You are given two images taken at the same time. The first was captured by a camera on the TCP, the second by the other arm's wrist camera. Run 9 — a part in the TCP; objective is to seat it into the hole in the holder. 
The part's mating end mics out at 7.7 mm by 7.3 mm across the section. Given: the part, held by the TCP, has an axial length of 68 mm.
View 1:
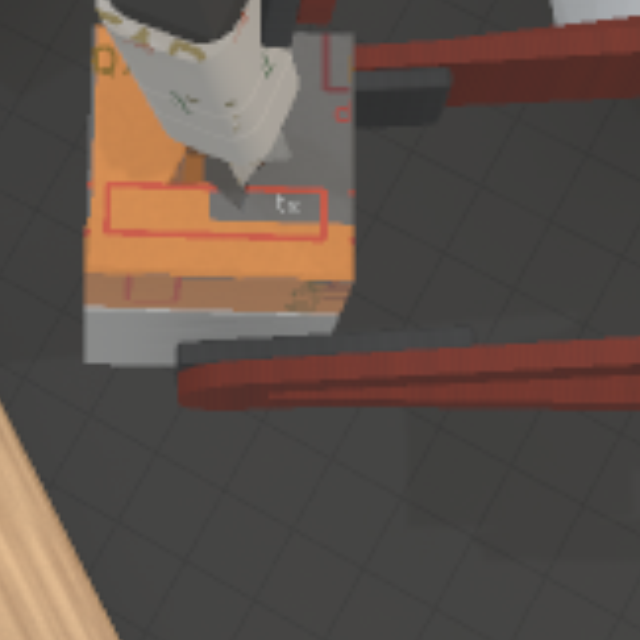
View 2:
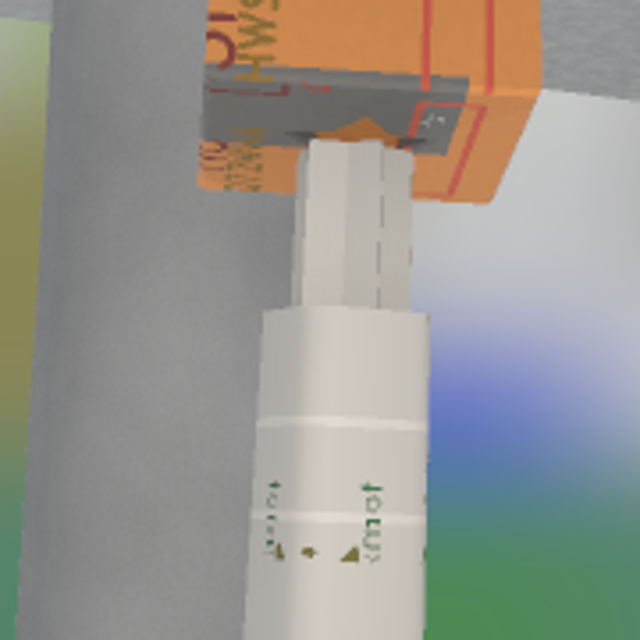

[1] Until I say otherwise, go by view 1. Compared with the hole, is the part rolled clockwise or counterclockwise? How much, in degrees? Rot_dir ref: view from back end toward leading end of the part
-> clockwise, 24°
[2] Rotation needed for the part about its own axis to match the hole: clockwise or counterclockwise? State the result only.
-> counterclockwise
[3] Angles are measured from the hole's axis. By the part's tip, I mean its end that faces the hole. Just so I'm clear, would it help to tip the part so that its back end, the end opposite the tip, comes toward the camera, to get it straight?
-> No
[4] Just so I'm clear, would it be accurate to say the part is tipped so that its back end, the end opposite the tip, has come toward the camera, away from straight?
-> Yes
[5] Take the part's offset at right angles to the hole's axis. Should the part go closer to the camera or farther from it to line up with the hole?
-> Closer
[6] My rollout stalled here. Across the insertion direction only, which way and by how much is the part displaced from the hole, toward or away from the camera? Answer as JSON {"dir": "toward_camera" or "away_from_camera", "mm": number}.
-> {"dir": "away_from_camera", "mm": 0.8}
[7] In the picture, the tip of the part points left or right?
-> right
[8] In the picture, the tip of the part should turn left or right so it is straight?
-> left
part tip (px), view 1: [247, 141]
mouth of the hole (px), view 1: [221, 149]
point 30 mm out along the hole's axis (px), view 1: [245, 20]
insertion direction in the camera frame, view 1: [-0.03, 0.32, 0.95]
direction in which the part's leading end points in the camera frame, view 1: [0.16, 0.31, 0.94]
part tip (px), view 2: [353, 147]
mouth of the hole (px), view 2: [359, 146]
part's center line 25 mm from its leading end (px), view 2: [336, 544]
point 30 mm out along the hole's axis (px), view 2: [344, 614]
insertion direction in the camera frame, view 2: [0.02, -0.90, 0.43]
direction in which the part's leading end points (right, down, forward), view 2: [0.03, -0.97, 0.26]
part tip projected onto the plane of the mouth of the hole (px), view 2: [353, 135]
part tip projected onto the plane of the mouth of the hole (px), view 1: [246, 144]
